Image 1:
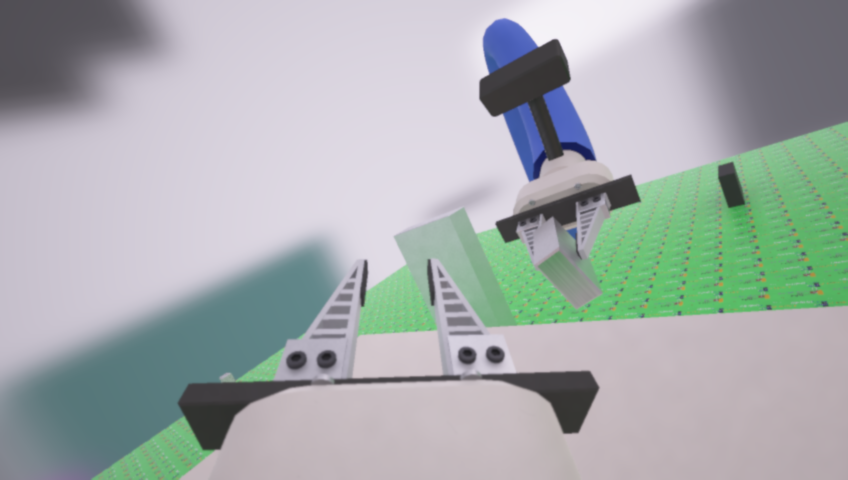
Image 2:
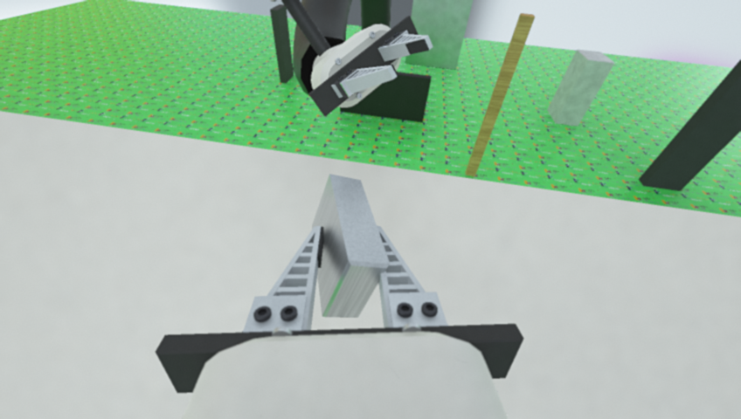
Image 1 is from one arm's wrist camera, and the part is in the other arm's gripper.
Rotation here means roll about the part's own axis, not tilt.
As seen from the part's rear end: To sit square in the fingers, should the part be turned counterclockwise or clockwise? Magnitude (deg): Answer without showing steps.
Counterclockwise, 19°
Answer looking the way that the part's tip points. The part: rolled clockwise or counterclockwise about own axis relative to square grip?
Clockwise
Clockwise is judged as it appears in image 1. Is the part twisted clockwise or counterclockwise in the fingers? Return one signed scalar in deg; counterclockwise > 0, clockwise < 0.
19
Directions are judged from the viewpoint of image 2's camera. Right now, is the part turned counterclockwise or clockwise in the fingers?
Clockwise
